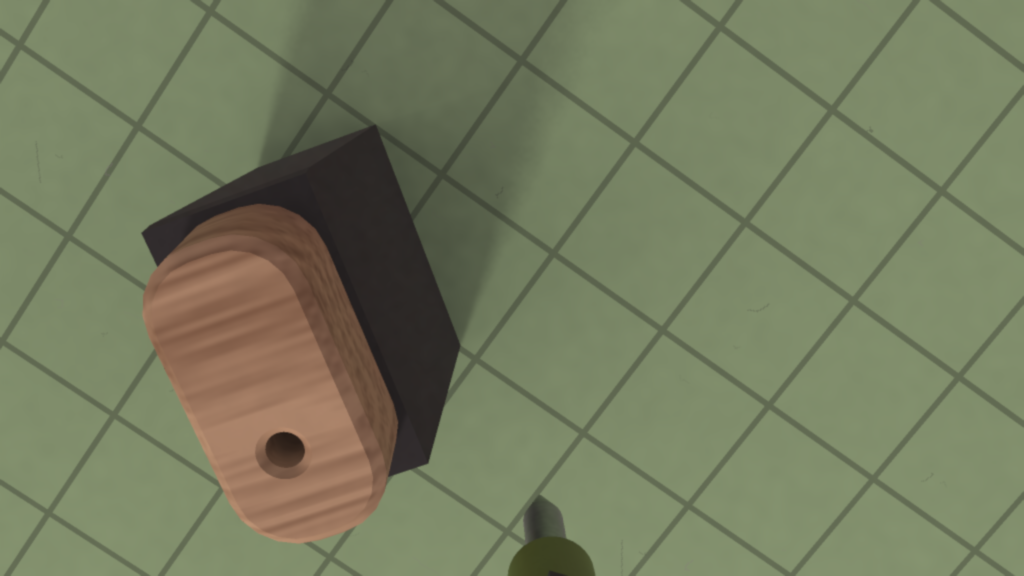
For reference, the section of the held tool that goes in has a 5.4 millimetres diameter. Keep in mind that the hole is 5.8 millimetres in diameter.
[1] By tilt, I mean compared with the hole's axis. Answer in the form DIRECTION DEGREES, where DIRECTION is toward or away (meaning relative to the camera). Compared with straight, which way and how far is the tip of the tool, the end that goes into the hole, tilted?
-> away 6
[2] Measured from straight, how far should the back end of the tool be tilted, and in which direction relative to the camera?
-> 6°, away from the camera
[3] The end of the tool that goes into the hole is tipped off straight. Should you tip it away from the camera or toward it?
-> toward
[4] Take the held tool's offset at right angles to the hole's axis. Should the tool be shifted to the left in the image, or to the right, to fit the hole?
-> It should be shifted to the left.
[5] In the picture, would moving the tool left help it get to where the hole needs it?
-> Yes
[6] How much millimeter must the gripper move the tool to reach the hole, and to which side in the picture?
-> 37.2 mm to the left
